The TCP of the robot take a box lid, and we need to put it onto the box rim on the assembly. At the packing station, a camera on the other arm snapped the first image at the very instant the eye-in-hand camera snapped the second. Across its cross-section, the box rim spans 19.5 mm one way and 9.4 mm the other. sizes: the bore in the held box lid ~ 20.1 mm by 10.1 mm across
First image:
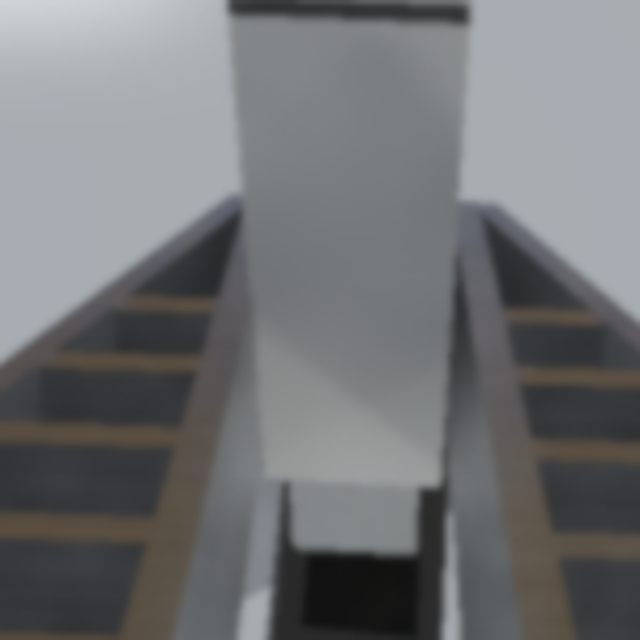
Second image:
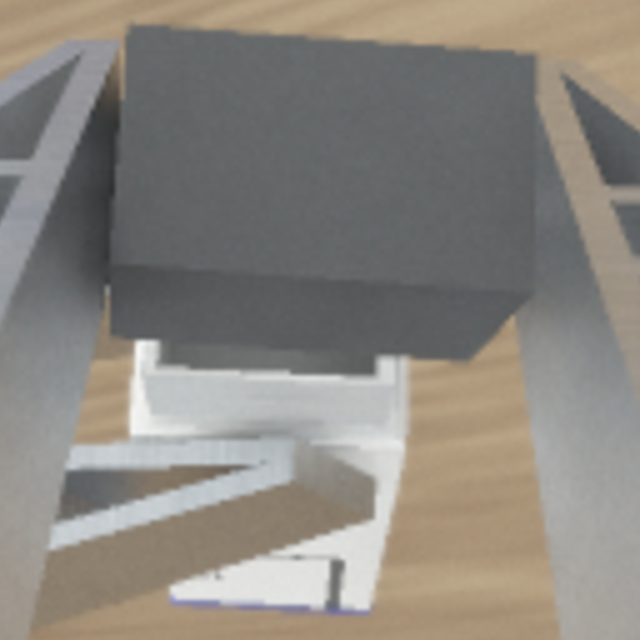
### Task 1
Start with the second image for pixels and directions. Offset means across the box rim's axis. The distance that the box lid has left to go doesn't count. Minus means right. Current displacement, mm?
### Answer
-1.8 mm
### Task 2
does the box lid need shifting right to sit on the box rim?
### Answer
no
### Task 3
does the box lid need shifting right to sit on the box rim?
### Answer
no
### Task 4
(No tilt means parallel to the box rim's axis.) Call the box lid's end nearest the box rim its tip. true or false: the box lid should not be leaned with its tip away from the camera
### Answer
true
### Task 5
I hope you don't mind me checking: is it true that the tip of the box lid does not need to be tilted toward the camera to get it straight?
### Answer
No
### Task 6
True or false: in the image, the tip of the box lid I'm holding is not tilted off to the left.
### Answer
False
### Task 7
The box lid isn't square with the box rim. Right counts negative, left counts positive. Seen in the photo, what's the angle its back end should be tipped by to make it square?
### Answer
5°
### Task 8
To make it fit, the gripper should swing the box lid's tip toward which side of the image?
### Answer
Right
